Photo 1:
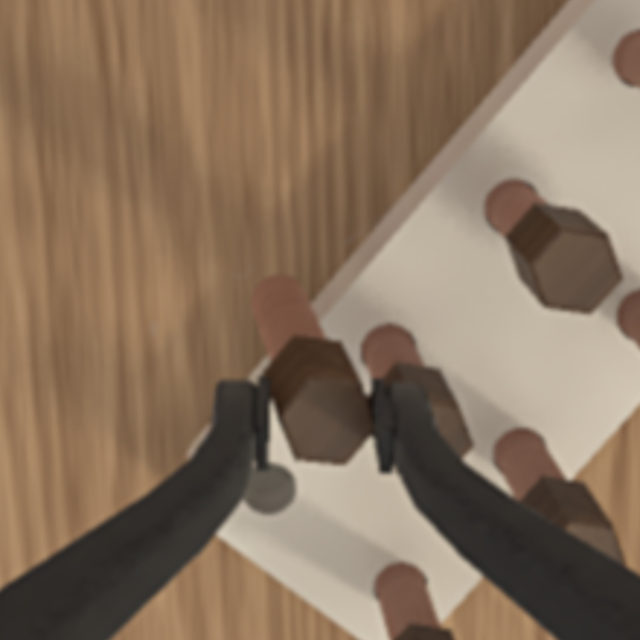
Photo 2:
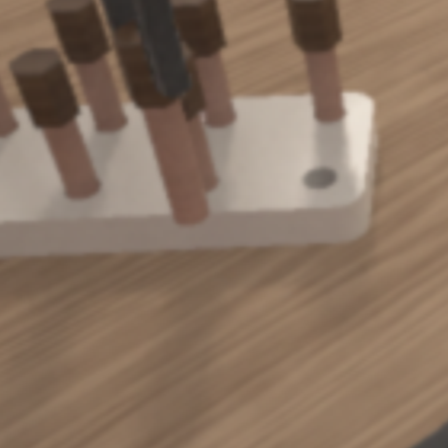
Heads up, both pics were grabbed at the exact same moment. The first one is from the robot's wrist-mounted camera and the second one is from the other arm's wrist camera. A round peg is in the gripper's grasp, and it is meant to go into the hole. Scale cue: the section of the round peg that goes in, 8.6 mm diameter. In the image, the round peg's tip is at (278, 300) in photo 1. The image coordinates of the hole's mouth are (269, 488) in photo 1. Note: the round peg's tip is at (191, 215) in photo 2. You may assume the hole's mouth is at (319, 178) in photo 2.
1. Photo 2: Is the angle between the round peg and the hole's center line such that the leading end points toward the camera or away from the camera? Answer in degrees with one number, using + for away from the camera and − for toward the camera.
-4
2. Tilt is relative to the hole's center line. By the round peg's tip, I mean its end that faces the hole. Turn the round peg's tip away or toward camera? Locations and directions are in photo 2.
away
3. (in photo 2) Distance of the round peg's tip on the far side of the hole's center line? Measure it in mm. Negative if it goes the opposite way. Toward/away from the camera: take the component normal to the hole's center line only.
-12.7
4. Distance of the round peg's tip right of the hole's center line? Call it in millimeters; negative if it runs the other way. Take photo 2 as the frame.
-32.3
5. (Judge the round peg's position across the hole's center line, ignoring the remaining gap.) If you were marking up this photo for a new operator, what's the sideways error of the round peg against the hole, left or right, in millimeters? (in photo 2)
Left, 32.3 mm
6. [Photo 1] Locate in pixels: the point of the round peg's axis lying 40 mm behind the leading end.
(318, 397)
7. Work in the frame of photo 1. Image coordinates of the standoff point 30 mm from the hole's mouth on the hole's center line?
(281, 573)
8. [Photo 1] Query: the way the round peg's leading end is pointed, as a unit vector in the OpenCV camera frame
[-0.11, -0.25, 0.96]
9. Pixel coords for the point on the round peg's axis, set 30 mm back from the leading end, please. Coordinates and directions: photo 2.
(161, 106)
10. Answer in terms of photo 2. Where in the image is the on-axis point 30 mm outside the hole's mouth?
(301, 80)
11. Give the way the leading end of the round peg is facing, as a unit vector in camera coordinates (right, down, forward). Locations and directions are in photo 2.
[0.06, 0.80, 0.60]
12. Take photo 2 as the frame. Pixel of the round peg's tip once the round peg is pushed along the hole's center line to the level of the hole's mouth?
(198, 237)
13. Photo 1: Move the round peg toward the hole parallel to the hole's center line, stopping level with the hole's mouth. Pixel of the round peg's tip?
(275, 287)
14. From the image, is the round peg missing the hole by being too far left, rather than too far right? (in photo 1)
No
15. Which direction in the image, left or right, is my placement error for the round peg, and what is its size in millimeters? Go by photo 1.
Right, 7.0 mm
